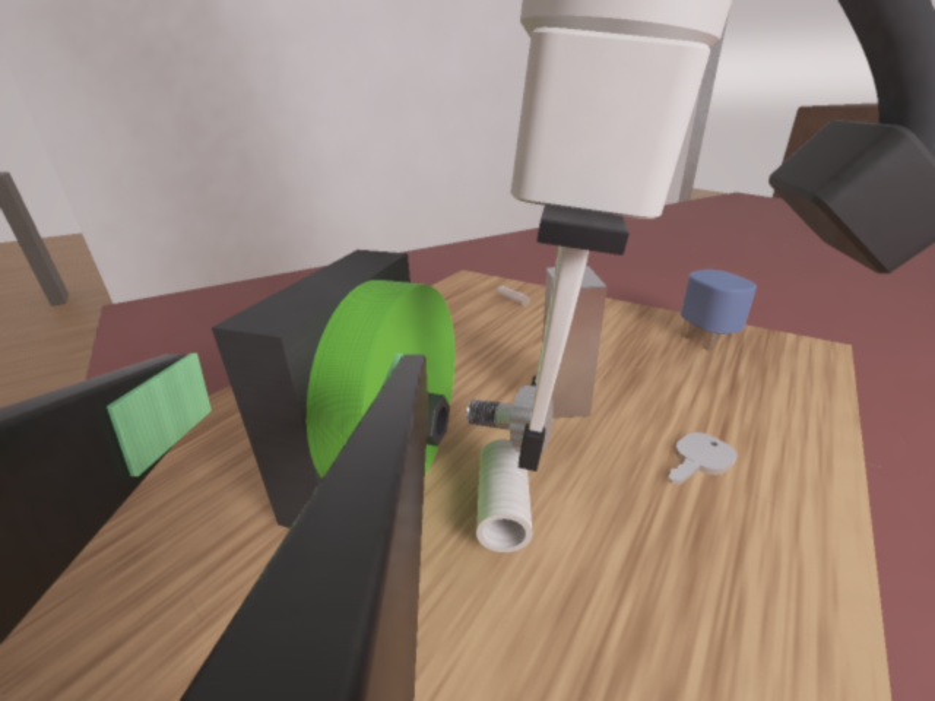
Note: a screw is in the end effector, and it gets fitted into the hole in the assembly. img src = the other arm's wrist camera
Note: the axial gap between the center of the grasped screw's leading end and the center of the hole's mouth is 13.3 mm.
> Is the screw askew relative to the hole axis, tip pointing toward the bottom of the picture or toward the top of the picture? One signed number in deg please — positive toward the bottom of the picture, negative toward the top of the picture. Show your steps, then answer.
Tip at (471, 411)
20 mm back along its center line: (512, 417)
If it were straight, that would be at (514, 418)
The difference has a component of 1.1 px toward the top of the picture
At about 2.29 px/mm, that's 1.1 / 2.29 = 0.5 mm
Its rear end leans asin(0.5 / 20) = 1° that way, so its tip points toward the bottom of the picture
Final answer: +1
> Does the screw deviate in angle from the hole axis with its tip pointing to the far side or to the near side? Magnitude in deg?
12 deg to the far side
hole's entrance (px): (441, 420)
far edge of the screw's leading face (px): (477, 412)
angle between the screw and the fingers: 75 deg
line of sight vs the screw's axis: 63 deg
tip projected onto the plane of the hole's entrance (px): (444, 406)
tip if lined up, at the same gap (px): (469, 425)
